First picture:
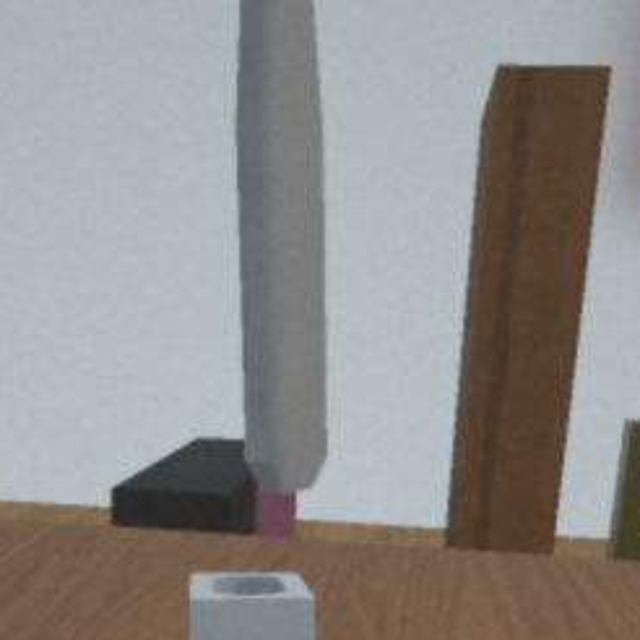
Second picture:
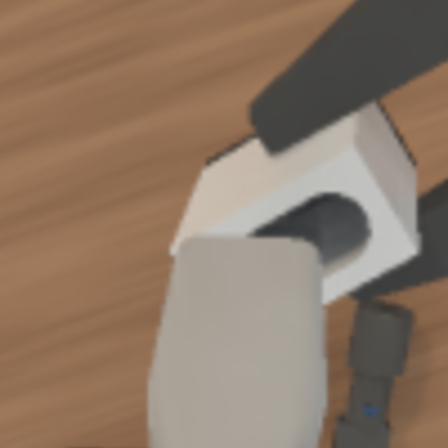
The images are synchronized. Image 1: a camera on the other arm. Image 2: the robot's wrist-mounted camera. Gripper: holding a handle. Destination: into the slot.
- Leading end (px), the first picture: (288, 490)
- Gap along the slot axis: 11.7 mm
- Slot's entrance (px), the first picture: (247, 584)
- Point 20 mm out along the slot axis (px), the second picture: (282, 310)
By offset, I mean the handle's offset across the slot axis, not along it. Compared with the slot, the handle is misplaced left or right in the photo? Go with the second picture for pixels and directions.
Left
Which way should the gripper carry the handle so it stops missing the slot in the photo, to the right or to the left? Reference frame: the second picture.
It should carry it to the right.
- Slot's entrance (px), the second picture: (293, 252)
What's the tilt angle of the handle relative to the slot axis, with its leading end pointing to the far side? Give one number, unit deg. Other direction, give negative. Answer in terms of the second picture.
+1.2
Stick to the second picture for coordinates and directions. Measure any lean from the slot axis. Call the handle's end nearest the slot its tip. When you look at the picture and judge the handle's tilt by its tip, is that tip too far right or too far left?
The tip is too far left.
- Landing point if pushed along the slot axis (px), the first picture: (288, 582)
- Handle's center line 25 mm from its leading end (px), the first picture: (284, 282)
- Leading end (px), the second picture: (249, 250)
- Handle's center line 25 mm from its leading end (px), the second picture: (242, 329)
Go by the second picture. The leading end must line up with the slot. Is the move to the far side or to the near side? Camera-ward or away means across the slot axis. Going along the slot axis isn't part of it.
Far side
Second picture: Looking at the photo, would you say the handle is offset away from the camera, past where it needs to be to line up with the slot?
No
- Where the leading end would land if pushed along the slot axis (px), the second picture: (257, 219)
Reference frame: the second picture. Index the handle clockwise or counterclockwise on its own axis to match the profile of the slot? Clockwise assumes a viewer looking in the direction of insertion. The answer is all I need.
Counterclockwise
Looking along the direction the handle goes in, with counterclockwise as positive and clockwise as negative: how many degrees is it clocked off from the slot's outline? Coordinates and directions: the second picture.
-33.8°
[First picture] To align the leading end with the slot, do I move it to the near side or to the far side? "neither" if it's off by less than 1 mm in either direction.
Near side
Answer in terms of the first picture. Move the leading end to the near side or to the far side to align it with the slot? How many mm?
Near side, 1.9 mm
